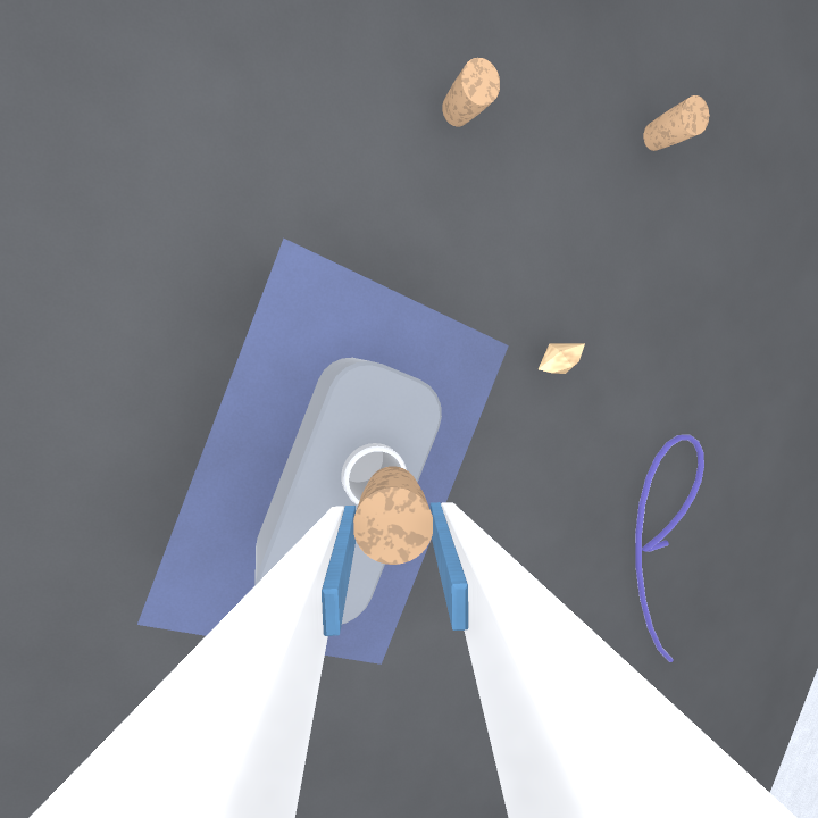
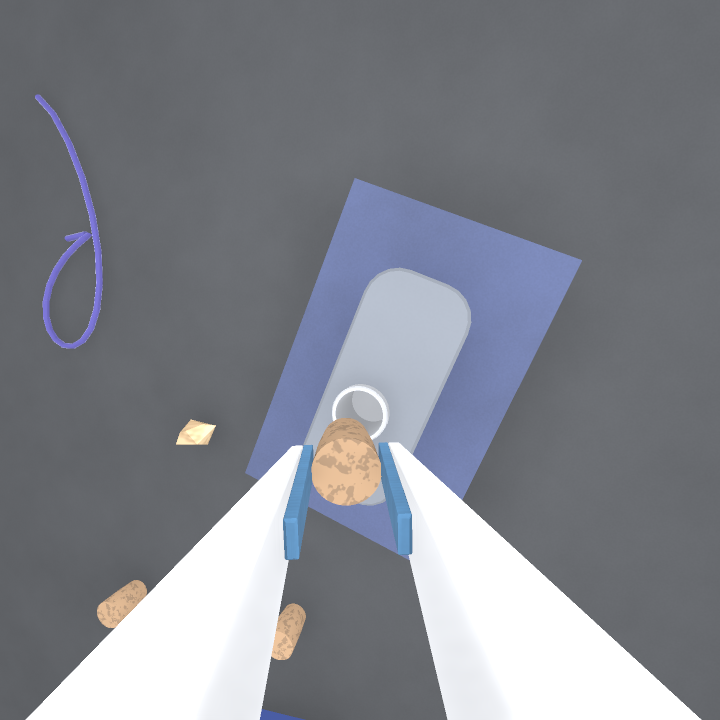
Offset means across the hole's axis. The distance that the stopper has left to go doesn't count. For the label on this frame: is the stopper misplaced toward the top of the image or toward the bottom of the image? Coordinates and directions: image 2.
Bottom
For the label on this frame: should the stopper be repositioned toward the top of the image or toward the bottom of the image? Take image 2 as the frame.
Top
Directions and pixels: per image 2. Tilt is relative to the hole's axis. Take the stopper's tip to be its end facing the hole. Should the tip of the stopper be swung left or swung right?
It should be swung right.
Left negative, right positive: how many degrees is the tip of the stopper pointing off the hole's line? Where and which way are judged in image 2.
-15.6°
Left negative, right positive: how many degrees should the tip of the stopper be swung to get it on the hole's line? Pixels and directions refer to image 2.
15.6°
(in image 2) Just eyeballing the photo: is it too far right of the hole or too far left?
It's too far right.
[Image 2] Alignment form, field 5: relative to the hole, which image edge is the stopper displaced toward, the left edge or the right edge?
Right edge
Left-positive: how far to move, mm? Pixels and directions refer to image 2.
0.8 mm
